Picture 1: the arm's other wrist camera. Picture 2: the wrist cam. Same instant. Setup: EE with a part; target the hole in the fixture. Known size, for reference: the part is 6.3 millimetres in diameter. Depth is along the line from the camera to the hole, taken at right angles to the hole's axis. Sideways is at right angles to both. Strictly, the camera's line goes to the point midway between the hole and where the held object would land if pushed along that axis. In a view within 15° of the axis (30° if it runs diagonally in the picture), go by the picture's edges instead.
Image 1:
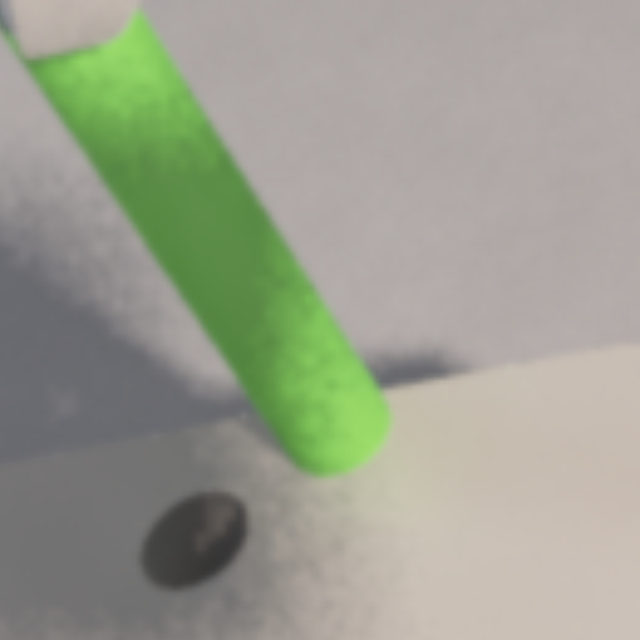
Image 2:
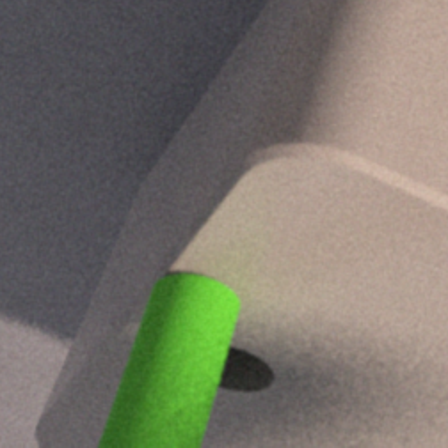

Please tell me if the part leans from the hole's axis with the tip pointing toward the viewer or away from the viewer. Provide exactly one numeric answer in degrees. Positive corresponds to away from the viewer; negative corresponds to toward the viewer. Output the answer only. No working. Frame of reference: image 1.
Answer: 3
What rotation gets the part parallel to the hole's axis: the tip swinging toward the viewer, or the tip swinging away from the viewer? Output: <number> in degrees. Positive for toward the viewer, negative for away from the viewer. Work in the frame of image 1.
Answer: 3
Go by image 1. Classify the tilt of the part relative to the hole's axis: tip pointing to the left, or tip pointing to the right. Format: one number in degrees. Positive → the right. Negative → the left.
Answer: 0
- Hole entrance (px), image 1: (194,539)
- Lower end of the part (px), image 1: (339,431)
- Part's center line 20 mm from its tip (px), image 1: (187,199)
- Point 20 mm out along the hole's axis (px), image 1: (21,308)
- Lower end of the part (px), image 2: (196,299)
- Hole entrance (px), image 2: (230,368)
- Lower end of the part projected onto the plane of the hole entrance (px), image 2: (197,295)
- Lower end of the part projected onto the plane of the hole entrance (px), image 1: (341,435)
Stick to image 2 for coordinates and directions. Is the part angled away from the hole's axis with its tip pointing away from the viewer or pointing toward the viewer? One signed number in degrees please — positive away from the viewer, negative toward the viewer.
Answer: 2
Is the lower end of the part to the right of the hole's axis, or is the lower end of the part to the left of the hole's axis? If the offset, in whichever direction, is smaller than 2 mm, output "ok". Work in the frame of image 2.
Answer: Left
